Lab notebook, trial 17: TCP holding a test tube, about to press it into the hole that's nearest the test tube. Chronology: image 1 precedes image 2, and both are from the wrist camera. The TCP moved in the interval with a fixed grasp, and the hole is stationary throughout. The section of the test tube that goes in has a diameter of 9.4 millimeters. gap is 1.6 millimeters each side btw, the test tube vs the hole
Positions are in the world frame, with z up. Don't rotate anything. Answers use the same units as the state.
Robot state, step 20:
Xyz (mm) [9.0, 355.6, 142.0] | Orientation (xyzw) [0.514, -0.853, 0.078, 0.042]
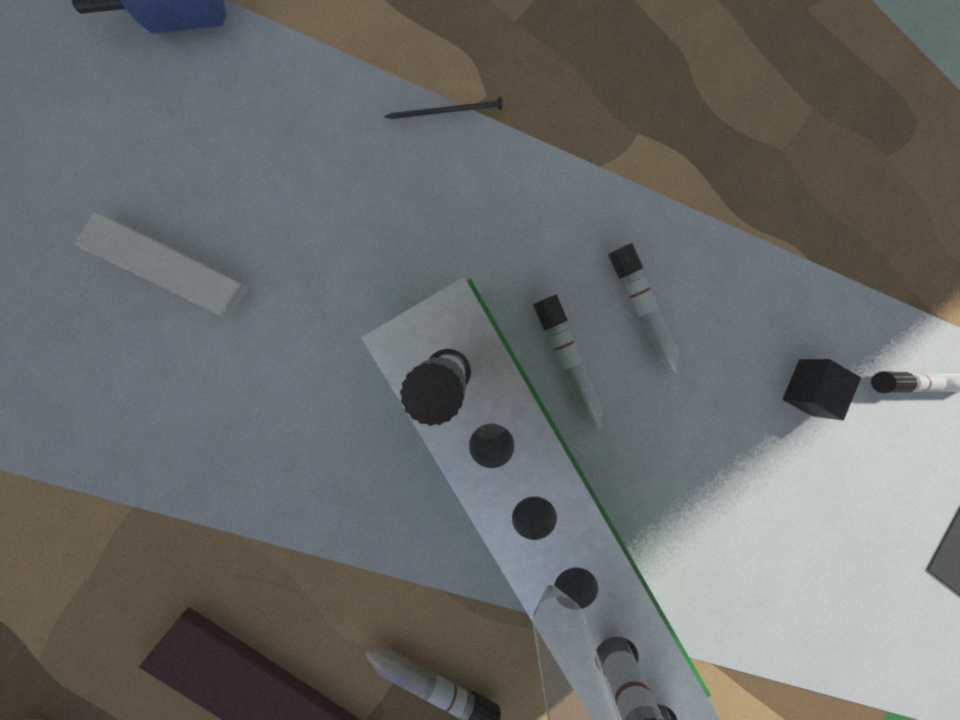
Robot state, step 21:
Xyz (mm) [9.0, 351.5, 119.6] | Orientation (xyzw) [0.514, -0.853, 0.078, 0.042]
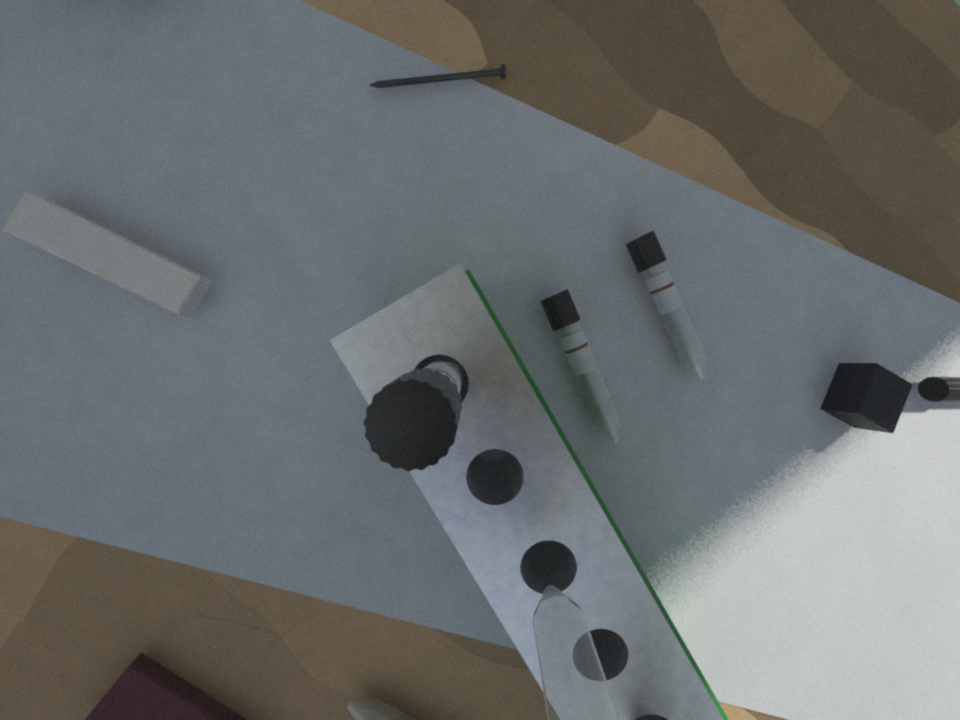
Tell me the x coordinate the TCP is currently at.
9.0
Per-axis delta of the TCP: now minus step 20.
[0.0, -4.1, -22.4]
